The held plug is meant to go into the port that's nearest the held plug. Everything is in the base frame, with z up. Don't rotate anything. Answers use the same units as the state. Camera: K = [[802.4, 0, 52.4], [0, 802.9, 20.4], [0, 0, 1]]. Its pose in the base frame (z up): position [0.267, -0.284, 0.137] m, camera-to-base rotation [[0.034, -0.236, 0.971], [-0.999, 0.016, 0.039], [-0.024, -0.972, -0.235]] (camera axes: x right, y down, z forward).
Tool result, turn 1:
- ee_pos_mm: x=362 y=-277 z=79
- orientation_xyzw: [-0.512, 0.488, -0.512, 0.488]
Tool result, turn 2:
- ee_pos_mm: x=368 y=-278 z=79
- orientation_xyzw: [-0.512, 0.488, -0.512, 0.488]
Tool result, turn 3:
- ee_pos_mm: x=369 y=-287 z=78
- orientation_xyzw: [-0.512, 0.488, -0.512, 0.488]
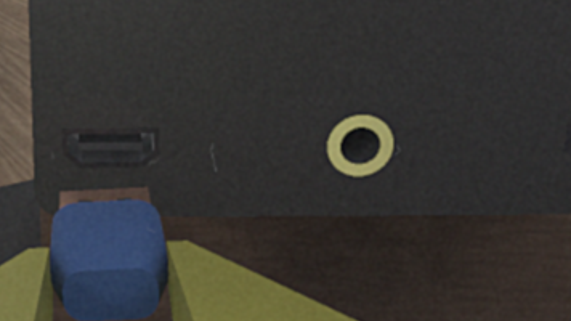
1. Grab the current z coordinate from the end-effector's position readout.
78 mm
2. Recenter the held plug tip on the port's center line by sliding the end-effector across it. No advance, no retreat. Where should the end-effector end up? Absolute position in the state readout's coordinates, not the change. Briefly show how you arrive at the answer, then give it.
Now at x=369 y=-287 z=78
Move by x=0 y=-1 z=5
x: 369 + 0 = 369
y: -287 - 1 = -288
z: 78 + 5 = 83
Answer: x=369 y=-288 z=83
